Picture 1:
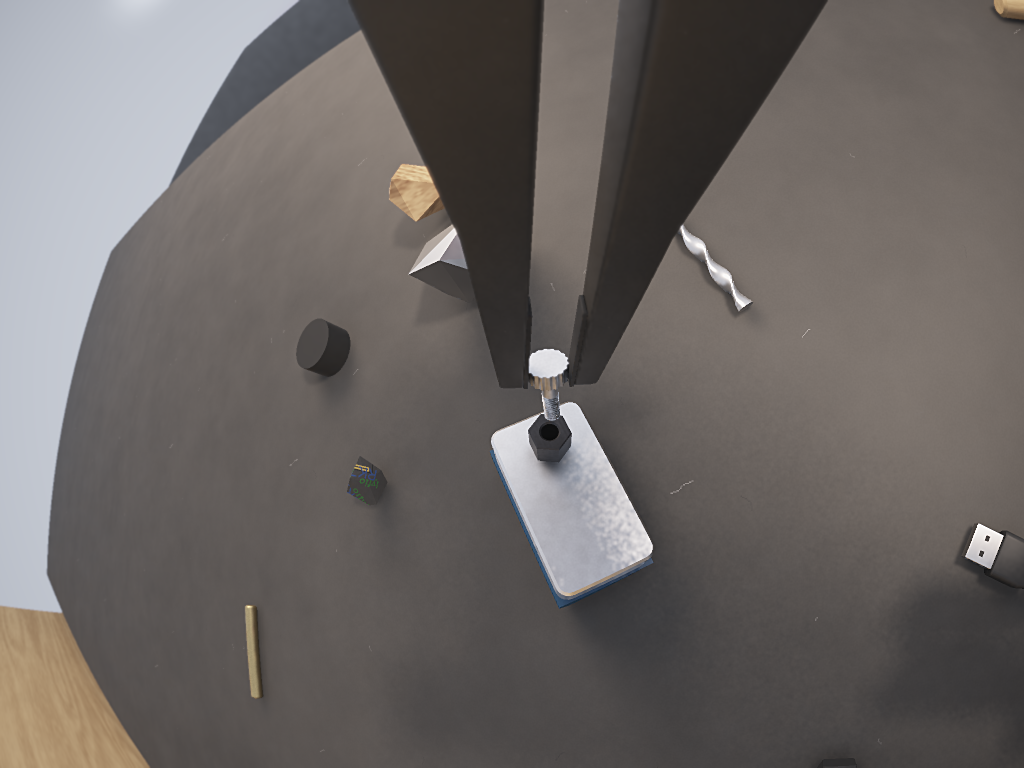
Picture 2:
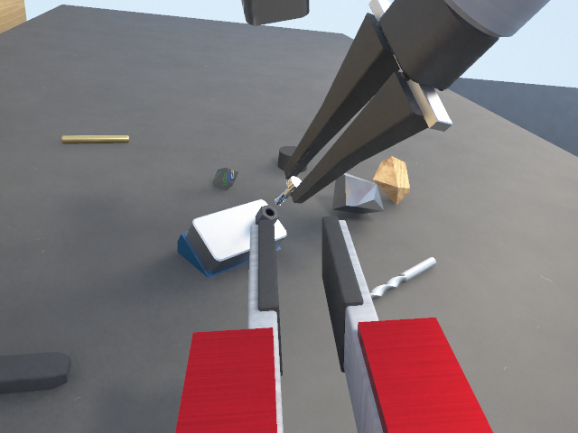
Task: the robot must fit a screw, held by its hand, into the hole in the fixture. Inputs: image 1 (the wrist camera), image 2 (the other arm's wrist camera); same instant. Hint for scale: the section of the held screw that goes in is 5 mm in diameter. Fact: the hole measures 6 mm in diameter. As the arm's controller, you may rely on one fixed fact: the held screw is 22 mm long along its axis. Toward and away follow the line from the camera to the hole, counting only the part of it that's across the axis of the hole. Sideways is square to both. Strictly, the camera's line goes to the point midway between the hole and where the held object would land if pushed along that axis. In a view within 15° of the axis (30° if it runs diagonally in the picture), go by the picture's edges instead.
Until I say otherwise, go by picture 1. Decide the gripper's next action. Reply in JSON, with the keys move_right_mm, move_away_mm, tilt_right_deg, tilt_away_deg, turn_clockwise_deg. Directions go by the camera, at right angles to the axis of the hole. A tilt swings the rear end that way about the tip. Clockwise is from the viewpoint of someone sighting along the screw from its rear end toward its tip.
{"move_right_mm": -0.9, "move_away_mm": -0.1, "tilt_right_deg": 3, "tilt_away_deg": -16, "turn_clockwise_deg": 0}
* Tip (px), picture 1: x=552, y=415
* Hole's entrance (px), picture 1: x=549, y=431
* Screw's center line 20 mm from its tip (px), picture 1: x=547, y=367
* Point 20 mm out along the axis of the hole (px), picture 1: x=549, y=403
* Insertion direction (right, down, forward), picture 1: [0.08, 0.49, 0.87]
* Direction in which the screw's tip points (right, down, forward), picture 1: [0.13, 0.71, 0.69]
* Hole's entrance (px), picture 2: x=270, y=212
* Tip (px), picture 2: x=277, y=202
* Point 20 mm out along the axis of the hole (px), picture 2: x=281, y=194
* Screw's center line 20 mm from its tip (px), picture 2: x=296, y=184
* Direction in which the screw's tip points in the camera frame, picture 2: [-0.64, 0.59, 0.50]
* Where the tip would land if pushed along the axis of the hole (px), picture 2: x=270, y=213
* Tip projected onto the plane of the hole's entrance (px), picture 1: x=552, y=430
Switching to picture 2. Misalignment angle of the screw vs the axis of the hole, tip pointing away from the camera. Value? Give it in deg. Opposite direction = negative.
-13
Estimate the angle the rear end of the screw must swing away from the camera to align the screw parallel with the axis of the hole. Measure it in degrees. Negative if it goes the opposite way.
-13
